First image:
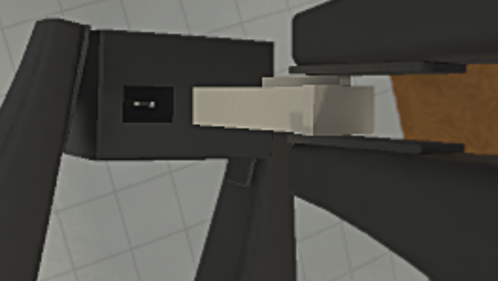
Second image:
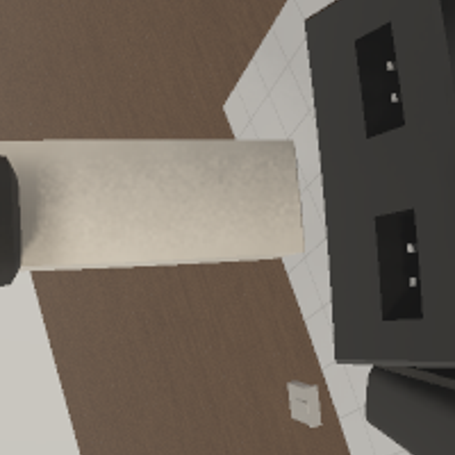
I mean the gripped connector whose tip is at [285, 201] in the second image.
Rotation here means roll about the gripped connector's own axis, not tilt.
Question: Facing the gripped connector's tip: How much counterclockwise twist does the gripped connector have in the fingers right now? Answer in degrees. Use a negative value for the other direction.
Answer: -1

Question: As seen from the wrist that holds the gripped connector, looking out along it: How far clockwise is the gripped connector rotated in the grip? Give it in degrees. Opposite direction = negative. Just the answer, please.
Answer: -1
